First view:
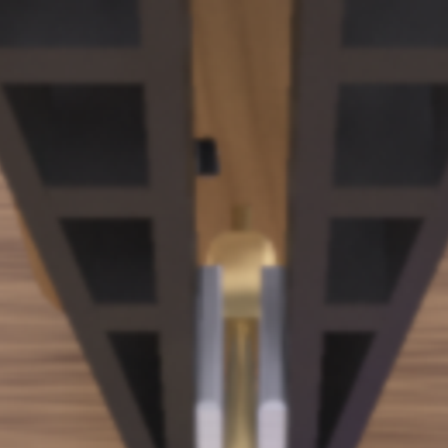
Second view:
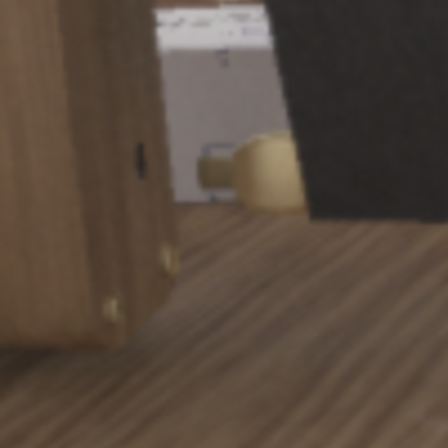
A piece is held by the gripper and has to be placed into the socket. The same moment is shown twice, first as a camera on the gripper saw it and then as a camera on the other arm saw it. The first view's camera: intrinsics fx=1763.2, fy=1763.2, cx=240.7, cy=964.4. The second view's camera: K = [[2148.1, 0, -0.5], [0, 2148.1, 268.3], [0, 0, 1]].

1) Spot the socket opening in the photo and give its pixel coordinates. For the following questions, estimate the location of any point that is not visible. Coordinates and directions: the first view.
(205, 157)
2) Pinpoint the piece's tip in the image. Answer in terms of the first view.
(241, 221)
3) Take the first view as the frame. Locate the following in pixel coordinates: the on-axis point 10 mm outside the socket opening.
(204, 229)
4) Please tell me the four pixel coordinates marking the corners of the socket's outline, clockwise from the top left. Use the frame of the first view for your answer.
(190, 139), (215, 136), (221, 175), (196, 177)
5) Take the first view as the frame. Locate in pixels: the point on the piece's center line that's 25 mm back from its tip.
(241, 414)
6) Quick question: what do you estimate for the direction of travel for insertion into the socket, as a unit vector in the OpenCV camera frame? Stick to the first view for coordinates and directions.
[0.00, -0.89, 0.45]
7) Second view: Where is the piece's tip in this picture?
(200, 172)
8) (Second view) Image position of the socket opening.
(140, 161)
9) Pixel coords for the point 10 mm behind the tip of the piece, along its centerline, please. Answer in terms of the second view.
(276, 172)
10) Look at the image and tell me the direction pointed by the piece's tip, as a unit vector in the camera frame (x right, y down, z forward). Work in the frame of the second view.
[-0.90, -0.02, 0.43]
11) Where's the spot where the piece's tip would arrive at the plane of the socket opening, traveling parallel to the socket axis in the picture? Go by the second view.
(151, 172)
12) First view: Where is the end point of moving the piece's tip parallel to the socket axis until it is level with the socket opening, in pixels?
(241, 174)
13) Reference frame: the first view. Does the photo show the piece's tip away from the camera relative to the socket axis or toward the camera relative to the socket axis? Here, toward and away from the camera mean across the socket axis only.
Away
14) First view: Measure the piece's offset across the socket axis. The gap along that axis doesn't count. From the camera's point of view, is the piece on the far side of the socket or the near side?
The far side
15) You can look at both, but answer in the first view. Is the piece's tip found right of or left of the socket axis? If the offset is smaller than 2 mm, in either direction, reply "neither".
Right
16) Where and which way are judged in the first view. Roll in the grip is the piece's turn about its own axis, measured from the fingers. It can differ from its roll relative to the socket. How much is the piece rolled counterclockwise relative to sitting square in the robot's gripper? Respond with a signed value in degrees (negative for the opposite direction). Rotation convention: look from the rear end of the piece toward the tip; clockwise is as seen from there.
0
